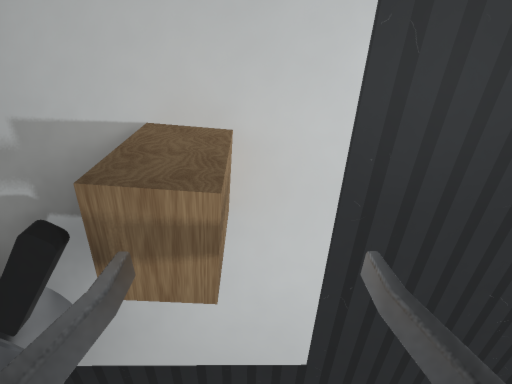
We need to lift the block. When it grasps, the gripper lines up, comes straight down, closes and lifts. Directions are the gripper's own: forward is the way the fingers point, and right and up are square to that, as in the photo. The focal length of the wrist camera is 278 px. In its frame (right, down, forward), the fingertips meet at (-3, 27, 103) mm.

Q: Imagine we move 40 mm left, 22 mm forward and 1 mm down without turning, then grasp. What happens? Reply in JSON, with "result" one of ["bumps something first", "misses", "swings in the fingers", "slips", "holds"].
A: {"result": "holds"}
